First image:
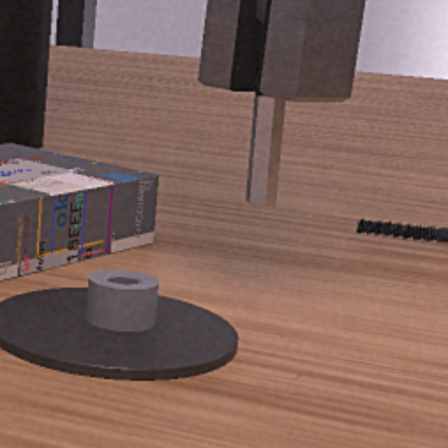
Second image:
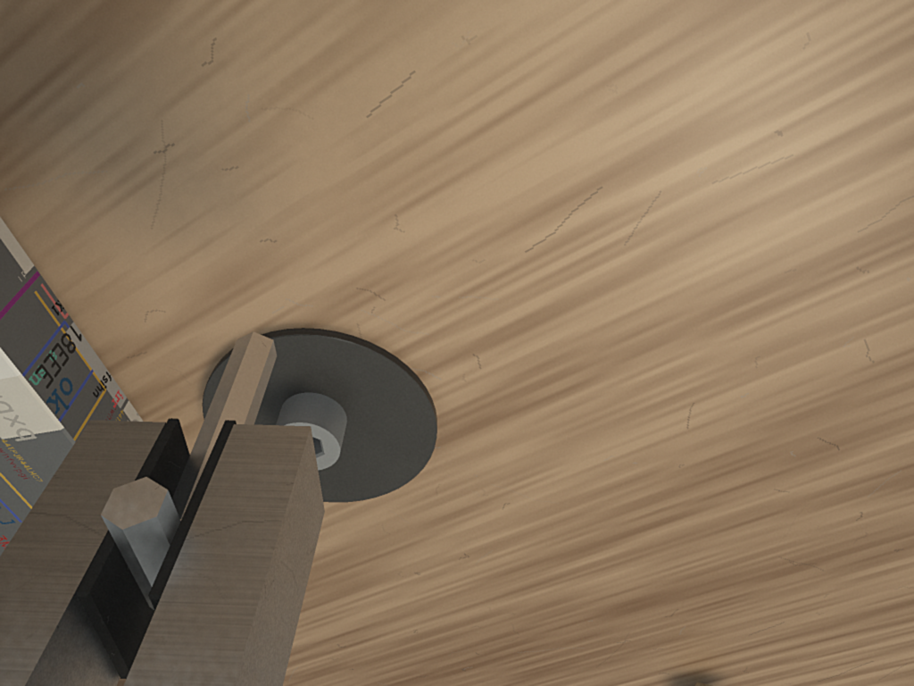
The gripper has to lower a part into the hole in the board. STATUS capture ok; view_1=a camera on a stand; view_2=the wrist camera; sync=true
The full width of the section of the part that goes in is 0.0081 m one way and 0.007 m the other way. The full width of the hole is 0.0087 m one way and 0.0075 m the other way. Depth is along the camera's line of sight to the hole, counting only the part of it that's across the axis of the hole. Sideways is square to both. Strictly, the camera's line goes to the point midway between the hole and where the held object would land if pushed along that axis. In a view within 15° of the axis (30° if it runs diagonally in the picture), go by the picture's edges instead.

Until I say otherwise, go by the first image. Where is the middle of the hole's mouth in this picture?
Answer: (123, 279)
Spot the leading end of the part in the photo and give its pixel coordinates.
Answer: (260, 203)
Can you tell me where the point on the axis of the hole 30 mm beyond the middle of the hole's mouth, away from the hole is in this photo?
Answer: (133, 159)
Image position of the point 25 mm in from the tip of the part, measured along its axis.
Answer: (269, 109)
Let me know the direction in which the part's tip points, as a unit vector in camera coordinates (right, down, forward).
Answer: [-0.02, 0.96, 0.29]
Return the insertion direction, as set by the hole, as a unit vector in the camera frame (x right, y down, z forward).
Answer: [-0.05, 0.96, 0.26]
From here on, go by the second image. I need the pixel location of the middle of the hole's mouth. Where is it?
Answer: (305, 447)
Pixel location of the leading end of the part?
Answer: (257, 346)
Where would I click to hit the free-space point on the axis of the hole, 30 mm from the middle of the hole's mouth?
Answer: (277, 549)
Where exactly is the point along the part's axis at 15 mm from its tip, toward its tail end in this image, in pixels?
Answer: (237, 401)
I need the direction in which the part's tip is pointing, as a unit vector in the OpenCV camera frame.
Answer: [0.03, -0.65, 0.76]
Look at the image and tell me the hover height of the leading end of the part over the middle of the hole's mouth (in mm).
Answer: 15 mm
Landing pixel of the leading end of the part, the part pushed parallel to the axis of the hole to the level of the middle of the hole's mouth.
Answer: (276, 300)
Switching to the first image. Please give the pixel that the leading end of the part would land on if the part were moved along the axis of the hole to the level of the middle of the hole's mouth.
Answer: (254, 260)
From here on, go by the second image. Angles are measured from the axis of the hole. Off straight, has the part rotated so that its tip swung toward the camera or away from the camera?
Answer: Toward the camera
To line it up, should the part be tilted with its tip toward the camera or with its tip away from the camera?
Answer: Tilt it 2° with its tip away from the camera.
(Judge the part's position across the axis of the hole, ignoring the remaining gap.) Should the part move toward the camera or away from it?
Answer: away
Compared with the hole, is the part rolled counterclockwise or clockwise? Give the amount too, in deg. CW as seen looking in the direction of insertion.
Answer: clockwise, 2 degrees
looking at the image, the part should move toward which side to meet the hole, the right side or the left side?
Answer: the right side
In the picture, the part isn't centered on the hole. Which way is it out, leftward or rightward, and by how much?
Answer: Leftward, 16 mm
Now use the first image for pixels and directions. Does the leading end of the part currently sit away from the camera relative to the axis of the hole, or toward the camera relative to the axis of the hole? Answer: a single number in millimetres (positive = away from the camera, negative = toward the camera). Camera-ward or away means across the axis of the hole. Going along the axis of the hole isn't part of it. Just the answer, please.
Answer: +31
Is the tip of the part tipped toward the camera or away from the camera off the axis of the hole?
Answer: away
